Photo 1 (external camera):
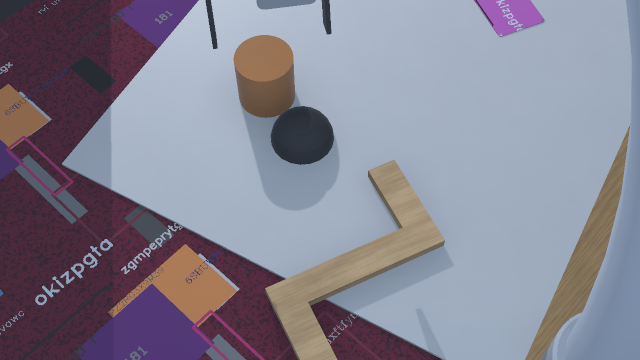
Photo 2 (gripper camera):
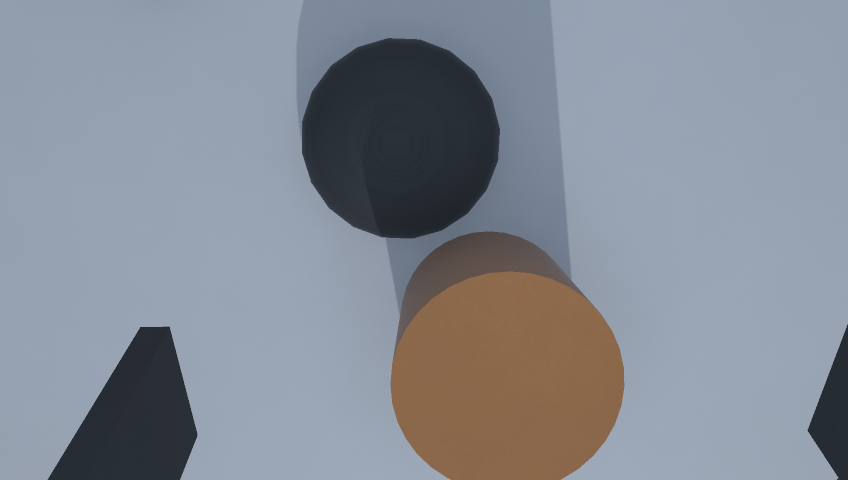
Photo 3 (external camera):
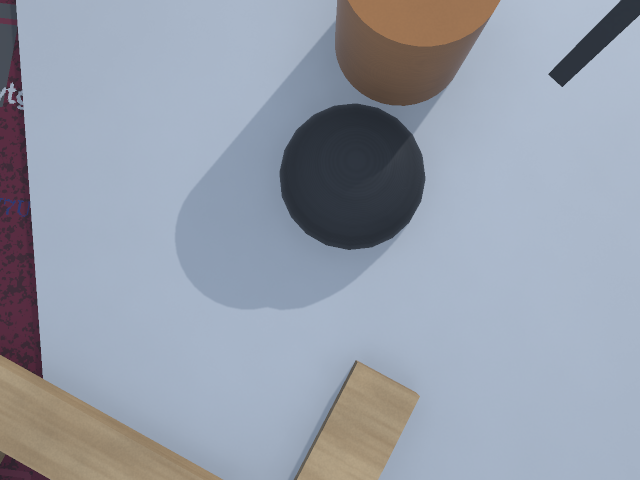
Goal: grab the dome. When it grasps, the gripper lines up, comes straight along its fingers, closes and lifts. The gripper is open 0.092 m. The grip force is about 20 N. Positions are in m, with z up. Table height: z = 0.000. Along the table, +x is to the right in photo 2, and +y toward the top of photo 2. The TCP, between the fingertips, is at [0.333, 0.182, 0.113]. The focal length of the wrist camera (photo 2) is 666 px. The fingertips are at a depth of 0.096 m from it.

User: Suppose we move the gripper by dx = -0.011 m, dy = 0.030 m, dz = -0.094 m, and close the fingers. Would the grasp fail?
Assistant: Yes.

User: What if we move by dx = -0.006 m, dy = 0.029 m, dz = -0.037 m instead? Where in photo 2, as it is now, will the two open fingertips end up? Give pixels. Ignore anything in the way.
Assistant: [213, 162] and [694, 156]
